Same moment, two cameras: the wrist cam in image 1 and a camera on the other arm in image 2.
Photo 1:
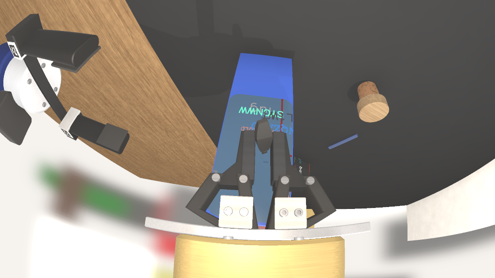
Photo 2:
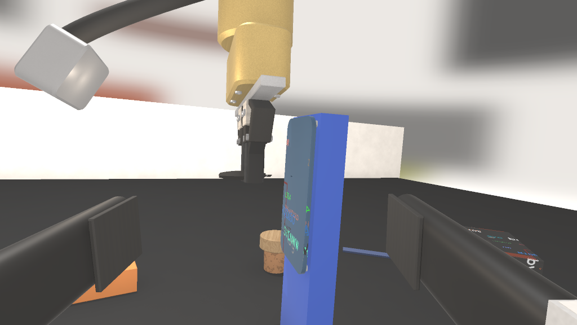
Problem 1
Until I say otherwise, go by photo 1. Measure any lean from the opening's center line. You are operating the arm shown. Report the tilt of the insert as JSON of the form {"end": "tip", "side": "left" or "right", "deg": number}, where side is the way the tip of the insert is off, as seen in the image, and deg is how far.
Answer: {"end": "tip", "side": "right", "deg": 7}
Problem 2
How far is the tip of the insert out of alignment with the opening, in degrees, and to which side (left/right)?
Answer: 7 degrees, right
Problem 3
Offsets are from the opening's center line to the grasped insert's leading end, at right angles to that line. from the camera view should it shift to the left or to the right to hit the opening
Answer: to the right
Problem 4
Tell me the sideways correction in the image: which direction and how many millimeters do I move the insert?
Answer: Right, 2.6 mm
